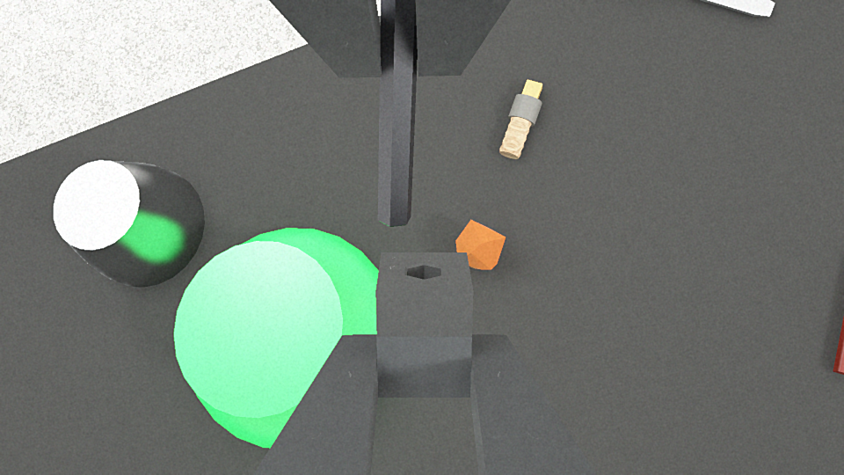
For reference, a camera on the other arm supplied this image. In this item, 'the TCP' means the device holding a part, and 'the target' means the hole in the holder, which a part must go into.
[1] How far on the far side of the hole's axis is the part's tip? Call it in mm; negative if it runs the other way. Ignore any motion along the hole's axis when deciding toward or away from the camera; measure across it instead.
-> 8
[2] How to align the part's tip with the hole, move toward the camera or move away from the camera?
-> Toward
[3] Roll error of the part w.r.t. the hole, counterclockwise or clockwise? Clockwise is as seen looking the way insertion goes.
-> Clockwise
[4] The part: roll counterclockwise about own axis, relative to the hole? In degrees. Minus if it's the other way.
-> -12.8
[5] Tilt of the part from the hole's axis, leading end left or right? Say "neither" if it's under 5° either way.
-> neither
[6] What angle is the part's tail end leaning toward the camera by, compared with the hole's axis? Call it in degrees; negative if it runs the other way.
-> 9.1
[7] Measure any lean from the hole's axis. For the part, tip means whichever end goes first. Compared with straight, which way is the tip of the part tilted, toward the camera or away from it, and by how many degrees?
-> Away from the camera, 9.1°
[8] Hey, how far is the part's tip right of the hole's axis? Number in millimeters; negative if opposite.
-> -6
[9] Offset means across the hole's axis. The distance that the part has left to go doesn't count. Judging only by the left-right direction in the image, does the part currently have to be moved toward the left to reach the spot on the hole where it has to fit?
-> No
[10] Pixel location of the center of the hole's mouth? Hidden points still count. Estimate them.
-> (424, 270)
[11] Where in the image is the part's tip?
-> (394, 220)
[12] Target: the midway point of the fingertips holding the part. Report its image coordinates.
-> (400, 58)
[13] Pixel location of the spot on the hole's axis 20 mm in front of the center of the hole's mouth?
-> (424, 175)
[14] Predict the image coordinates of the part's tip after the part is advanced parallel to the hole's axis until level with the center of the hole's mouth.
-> (394, 255)
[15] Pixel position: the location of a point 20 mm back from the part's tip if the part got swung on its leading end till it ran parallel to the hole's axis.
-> (393, 126)
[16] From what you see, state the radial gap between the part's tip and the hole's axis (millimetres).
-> 10
